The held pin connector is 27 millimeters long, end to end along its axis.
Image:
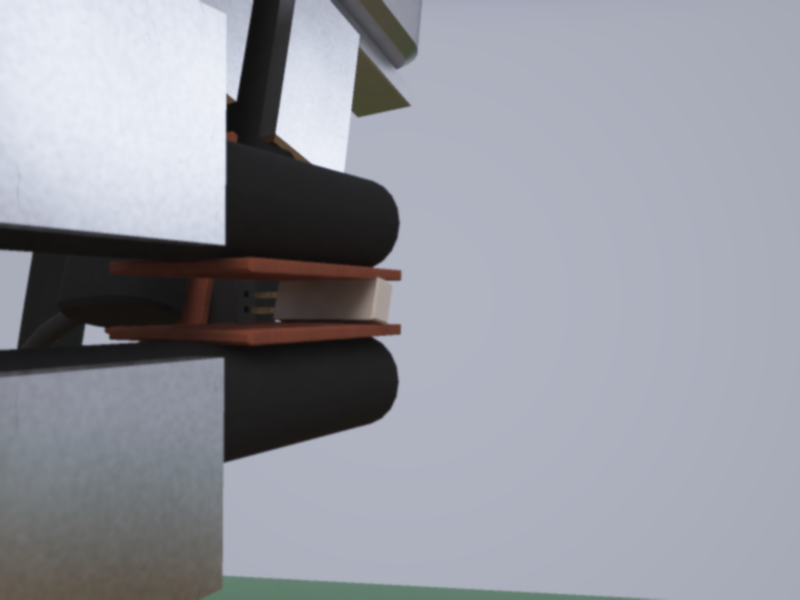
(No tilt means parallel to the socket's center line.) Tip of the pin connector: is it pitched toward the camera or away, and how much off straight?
Away, 11°
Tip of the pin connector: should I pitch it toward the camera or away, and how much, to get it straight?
Toward, 11°
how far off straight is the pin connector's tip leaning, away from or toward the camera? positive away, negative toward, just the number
+11°
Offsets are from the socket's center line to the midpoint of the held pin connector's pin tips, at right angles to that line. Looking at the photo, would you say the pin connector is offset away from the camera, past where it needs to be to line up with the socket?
No
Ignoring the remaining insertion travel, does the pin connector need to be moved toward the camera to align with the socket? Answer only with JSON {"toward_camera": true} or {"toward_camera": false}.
{"toward_camera": false}
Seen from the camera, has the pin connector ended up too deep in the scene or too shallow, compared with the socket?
Too shallow
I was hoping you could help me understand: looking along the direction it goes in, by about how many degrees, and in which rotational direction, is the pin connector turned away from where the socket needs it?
13° clockwise
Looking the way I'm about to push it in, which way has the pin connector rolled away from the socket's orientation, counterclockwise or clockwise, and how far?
Clockwise, 13°.
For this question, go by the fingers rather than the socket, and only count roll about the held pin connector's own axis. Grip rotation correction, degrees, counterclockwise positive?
+13°
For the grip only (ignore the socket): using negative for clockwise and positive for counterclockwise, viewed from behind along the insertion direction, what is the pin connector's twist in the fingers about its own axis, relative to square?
-13°
